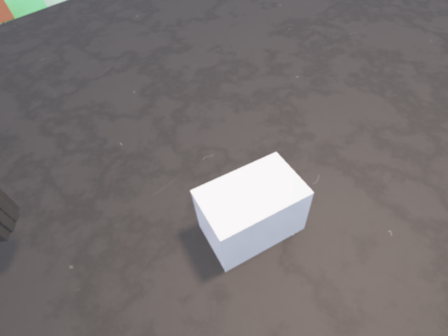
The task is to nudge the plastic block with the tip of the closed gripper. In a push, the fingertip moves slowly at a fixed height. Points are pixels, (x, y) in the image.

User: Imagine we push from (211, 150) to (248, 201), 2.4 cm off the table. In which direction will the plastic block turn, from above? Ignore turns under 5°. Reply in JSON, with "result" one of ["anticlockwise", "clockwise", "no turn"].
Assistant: {"result": "no turn"}
